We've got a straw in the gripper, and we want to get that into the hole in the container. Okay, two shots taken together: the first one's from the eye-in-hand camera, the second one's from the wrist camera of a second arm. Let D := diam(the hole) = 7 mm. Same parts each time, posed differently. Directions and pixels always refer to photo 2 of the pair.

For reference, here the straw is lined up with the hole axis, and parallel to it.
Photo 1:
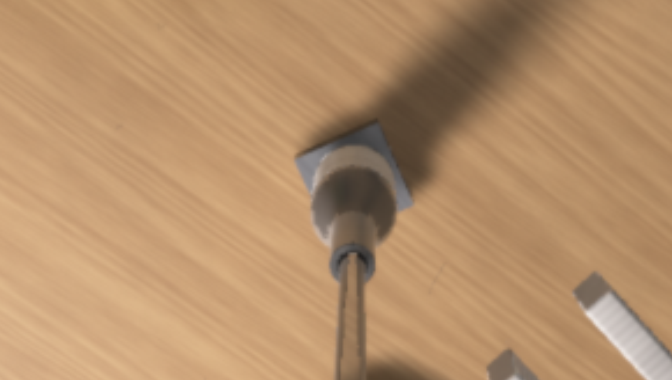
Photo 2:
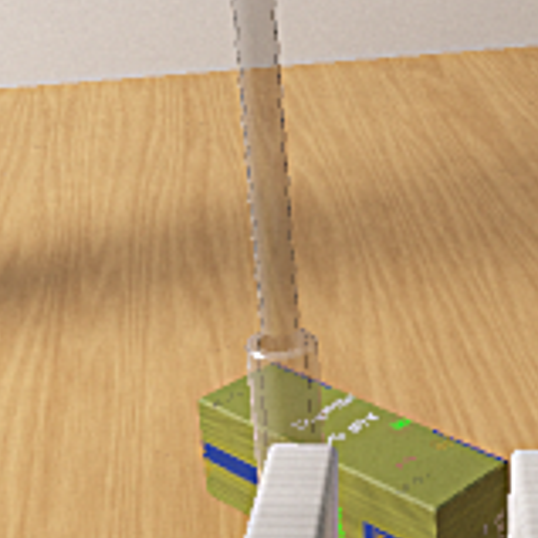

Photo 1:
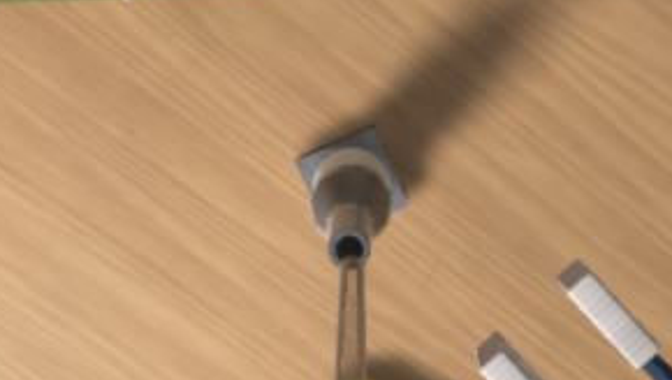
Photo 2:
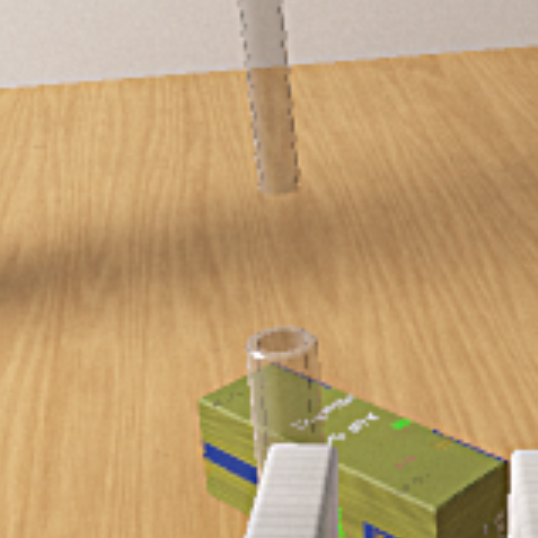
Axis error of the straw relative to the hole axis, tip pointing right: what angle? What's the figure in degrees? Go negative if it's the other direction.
+1.4

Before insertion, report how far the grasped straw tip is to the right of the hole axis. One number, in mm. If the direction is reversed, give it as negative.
+2

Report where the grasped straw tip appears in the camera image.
x=280, y=187

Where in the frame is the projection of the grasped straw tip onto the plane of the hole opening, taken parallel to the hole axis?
x=292, y=340

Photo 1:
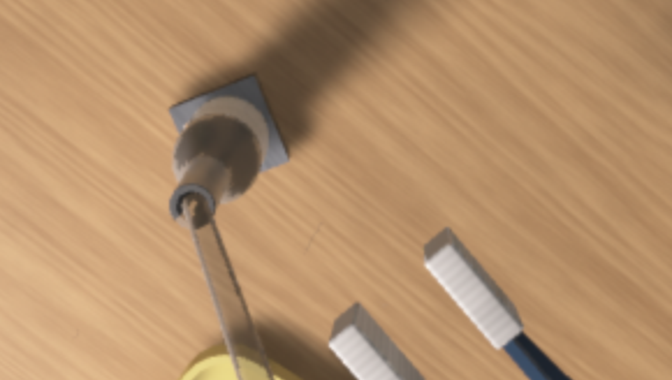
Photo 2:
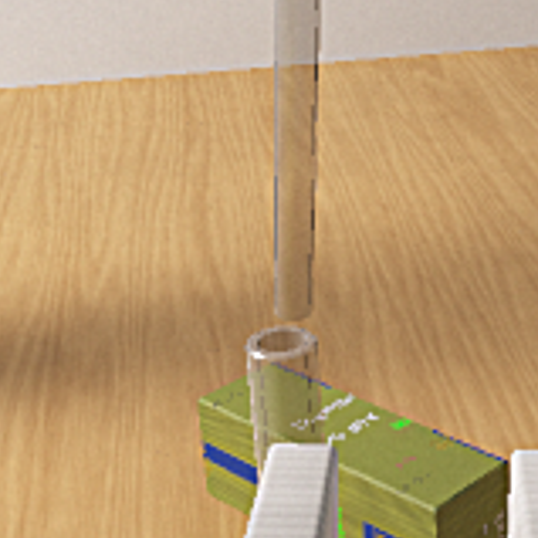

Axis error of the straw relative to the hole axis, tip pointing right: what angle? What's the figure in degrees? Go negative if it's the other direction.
-4.0

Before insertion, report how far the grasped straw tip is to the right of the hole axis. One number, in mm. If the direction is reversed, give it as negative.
+2

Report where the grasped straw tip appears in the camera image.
x=292, y=309

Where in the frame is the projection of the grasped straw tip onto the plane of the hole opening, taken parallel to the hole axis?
x=295, y=339
